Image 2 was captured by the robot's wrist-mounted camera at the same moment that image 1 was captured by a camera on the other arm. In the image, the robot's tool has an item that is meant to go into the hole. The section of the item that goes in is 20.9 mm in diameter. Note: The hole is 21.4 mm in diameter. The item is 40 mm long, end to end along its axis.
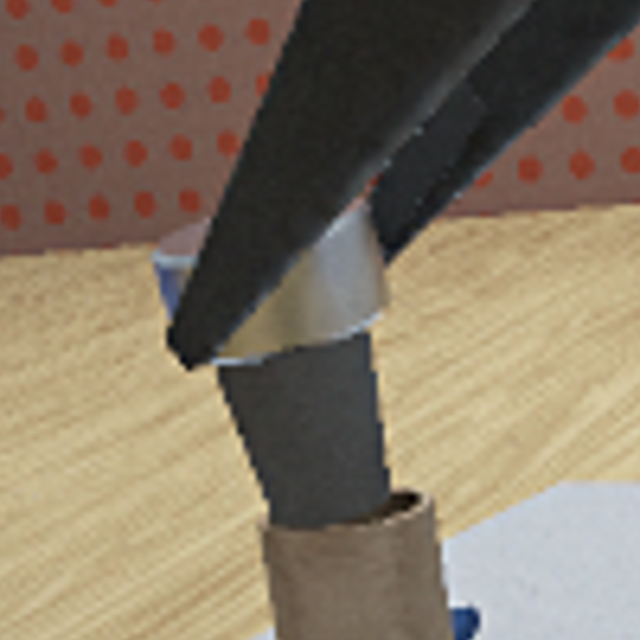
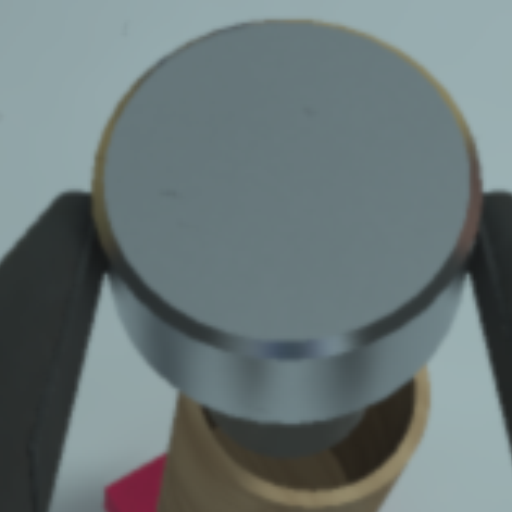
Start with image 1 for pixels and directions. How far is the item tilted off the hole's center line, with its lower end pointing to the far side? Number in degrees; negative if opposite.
4.9

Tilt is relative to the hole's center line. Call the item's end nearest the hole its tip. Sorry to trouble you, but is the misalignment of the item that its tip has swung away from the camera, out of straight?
Yes

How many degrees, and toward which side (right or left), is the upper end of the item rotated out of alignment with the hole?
5.5° to the left

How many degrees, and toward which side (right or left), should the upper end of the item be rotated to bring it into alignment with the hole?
5.5° to the right

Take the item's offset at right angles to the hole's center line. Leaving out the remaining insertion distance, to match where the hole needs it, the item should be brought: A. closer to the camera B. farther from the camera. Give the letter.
B

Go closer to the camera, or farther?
Farther.

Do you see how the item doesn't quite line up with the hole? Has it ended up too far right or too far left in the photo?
It's ended up too far left.

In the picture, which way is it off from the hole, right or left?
left
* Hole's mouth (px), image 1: (345, 509)
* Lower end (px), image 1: (332, 504)
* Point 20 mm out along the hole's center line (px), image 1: (323, 366)
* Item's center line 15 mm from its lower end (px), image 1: (305, 401)
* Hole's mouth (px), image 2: (307, 384)
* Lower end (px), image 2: (287, 375)
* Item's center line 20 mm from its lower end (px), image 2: (287, 286)
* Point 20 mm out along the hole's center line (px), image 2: (339, 299)
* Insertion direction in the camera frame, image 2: [-0.13, 0.49, 0.87]
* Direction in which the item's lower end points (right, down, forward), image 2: [0.00, 0.50, 0.87]
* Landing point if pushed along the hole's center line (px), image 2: (285, 380)
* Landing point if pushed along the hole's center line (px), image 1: (333, 513)

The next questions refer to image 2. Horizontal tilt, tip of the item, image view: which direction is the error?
Right

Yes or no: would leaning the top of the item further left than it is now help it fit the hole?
no
